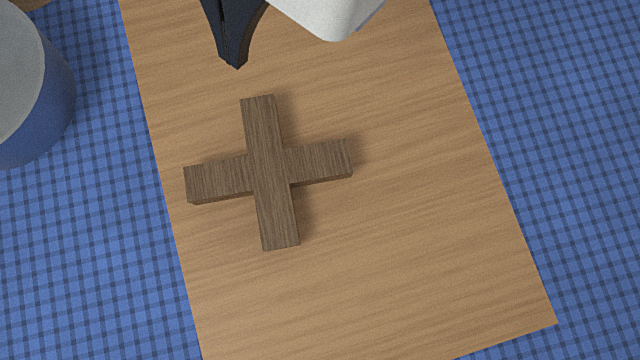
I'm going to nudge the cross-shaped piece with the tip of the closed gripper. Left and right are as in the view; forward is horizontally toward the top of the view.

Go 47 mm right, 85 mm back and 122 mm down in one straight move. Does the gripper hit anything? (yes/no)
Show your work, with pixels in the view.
Path of the gripper's tip: (233, 59) to (331, 251)
Height above the table: 153 mm to 31 mm
Nothing is in the way.
Answer: no
